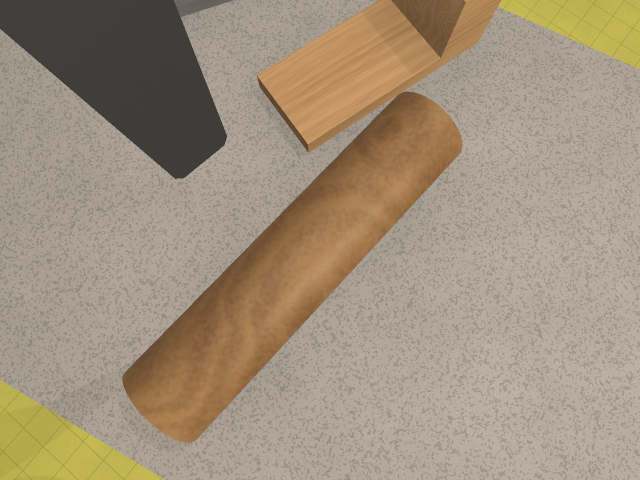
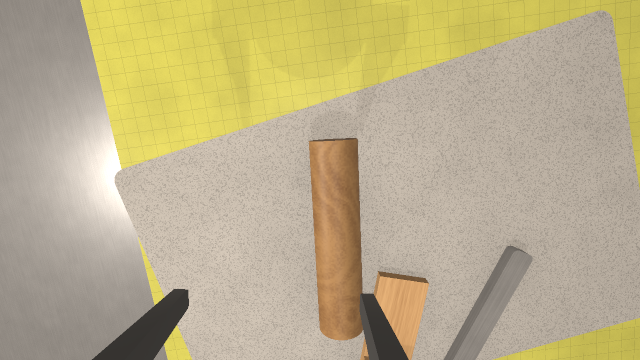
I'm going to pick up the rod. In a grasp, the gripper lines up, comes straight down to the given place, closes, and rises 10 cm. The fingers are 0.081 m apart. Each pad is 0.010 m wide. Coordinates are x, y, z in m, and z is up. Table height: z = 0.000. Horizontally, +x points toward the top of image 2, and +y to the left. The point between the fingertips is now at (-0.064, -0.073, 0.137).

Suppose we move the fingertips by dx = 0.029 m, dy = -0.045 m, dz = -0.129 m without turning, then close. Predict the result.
It's held firmly, and lifts cleanly.

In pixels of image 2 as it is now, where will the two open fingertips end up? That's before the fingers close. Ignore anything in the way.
(299, 186) and (393, 188)

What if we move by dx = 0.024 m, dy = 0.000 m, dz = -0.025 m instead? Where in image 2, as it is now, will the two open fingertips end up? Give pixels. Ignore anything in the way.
(205, 231) and (355, 235)

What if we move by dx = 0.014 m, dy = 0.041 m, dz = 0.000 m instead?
(97, 269) and (272, 274)
